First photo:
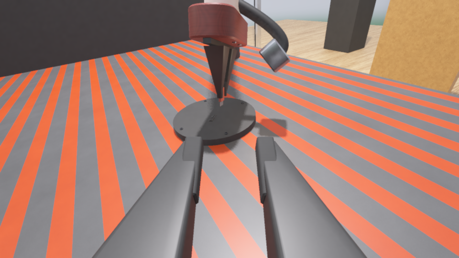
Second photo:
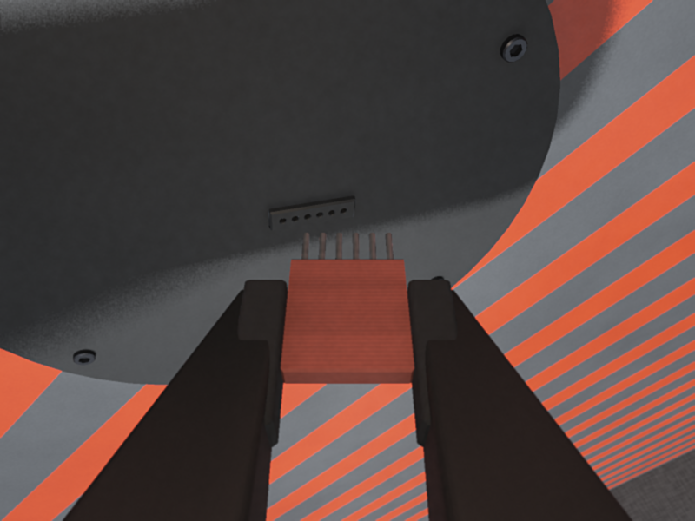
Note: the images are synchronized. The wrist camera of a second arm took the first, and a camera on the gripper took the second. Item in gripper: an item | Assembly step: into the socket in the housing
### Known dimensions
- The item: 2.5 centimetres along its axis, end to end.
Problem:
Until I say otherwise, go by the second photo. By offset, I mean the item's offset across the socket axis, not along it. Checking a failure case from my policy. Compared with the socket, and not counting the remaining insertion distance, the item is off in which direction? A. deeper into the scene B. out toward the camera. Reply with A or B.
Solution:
B
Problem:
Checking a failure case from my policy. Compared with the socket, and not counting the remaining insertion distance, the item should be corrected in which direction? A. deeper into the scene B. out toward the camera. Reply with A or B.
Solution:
A
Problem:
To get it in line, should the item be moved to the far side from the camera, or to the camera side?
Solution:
To the far side from the camera, 15.4 mm.
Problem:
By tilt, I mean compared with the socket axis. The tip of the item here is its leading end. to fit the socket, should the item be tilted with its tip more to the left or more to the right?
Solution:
left
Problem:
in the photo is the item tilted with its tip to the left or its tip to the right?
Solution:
right
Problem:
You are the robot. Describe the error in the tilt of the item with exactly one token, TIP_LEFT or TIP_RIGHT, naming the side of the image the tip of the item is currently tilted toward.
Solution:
TIP_RIGHT
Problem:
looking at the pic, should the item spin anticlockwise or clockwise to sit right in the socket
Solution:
clockwise
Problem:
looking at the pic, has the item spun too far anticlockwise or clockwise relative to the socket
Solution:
anticlockwise
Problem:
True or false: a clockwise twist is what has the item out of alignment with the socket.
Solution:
False
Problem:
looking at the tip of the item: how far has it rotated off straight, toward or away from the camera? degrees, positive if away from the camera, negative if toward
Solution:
+6.1°
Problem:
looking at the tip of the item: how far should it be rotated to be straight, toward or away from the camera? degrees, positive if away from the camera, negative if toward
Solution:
-6.1°
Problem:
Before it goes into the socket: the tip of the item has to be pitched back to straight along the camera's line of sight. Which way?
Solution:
Toward the lens
